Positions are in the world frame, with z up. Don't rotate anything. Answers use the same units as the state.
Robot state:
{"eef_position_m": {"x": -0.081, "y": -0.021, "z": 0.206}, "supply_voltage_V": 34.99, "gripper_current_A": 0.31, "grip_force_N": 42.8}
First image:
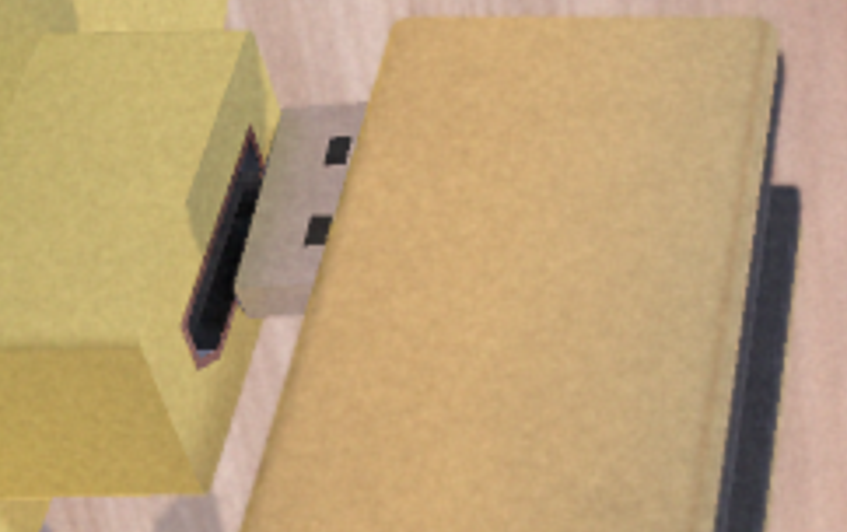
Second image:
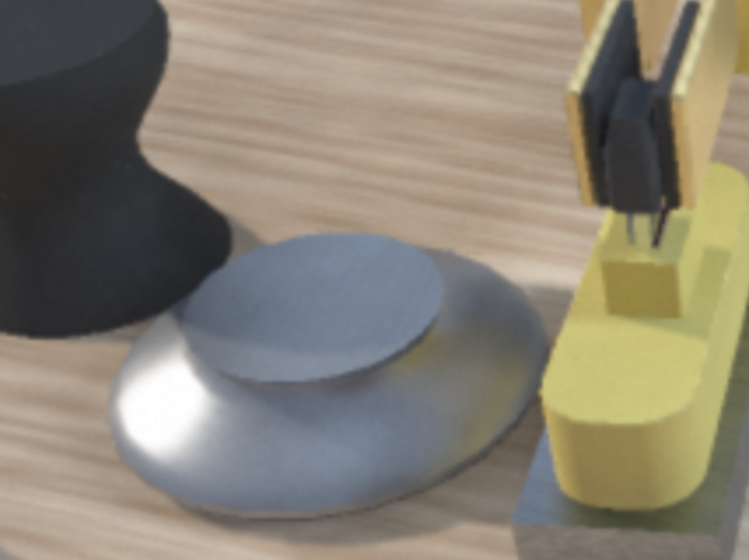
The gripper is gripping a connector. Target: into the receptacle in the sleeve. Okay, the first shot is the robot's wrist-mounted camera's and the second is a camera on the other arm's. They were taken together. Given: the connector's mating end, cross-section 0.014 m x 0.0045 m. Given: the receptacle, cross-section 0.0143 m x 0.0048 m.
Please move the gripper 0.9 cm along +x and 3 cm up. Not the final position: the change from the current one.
{"x": 0.009, "y": 0.000, "z": 0.030}
